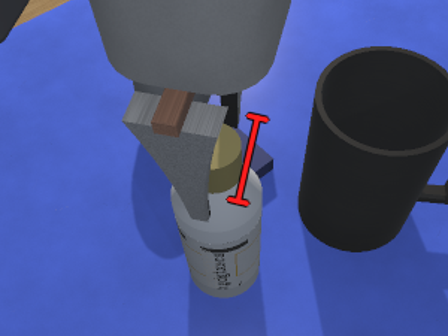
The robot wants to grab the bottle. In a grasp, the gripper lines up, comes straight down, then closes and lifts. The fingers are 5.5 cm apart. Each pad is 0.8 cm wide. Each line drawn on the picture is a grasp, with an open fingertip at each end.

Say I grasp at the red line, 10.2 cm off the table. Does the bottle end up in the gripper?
No
